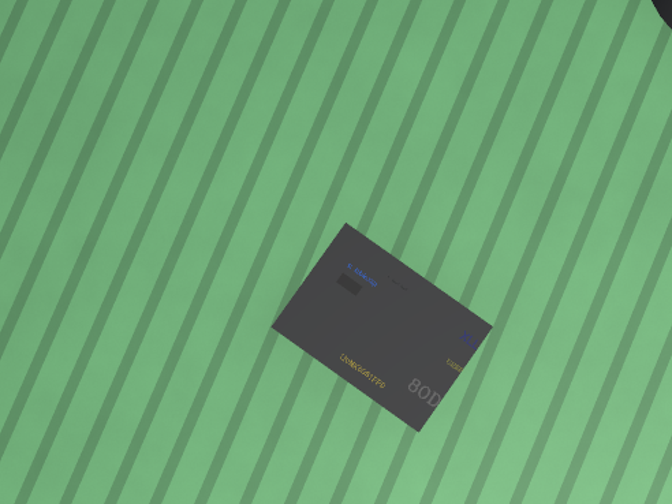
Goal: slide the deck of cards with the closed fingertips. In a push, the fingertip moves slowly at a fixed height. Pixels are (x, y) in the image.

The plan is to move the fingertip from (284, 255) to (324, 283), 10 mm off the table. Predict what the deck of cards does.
It slides along with almost no turn.

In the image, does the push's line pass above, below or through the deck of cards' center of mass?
Through it

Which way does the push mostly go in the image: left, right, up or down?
right
